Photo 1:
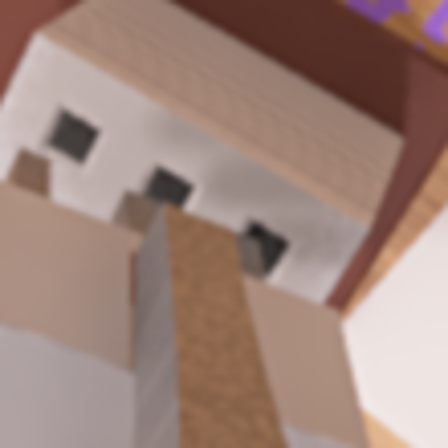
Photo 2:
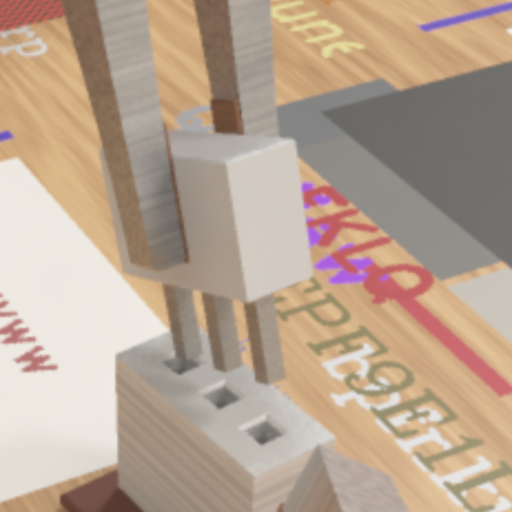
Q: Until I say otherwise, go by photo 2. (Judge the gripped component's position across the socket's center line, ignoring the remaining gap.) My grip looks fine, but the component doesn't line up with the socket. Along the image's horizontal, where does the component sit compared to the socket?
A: To the right of it.

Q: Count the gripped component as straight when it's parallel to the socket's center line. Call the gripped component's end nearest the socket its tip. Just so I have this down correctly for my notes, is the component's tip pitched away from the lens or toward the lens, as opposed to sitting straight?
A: Toward

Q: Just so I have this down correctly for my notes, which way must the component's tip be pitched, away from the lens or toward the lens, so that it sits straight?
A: Away

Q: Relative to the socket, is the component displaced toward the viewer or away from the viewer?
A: Toward the viewer

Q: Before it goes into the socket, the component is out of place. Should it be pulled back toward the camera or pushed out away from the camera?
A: Pushed out

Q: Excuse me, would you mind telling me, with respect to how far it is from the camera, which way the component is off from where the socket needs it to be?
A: Too near the camera

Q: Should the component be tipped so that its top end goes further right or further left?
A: right

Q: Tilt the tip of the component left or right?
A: Left
